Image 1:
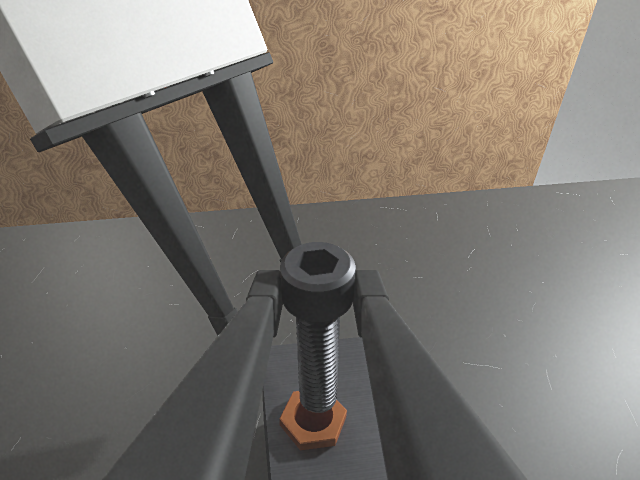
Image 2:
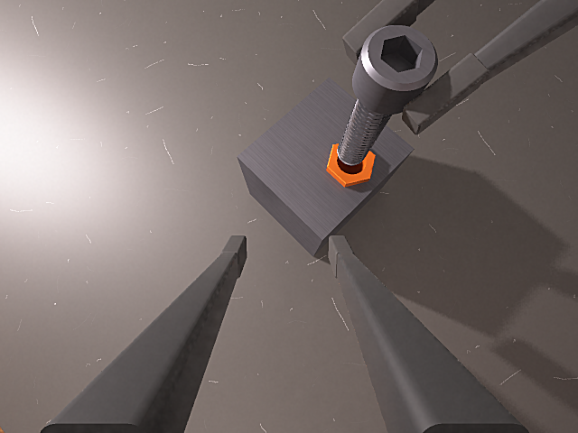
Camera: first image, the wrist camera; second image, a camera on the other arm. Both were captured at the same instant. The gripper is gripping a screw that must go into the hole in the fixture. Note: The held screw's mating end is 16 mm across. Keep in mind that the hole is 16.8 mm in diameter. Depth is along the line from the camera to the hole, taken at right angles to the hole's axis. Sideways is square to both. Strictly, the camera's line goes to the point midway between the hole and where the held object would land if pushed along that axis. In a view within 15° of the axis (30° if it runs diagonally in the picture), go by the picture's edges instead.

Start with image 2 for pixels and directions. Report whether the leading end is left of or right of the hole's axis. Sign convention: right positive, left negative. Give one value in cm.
-0.21
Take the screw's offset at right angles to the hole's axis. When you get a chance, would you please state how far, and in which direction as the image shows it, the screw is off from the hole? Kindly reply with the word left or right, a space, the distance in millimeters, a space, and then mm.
left 2.1 mm
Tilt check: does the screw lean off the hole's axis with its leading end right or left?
Left
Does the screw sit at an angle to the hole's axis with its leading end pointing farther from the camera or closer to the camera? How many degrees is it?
Farther, 1°
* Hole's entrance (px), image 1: x=313, y=414
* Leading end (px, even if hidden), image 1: x=318, y=397
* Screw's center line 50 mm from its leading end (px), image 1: x=317, y=312
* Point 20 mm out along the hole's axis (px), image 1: x=315, y=384
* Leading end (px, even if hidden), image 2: x=351, y=152
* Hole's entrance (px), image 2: x=351, y=160
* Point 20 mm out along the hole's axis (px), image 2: x=359, y=144
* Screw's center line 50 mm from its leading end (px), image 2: x=379, y=97
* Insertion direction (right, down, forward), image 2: [0.00, 0.26, 0.97]
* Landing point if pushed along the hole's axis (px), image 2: x=347, y=160
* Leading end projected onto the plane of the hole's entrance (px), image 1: x=317, y=411
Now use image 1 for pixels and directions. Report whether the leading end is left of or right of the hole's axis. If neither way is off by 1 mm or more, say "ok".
Right
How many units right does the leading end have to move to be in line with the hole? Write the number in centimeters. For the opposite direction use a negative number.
-0.15
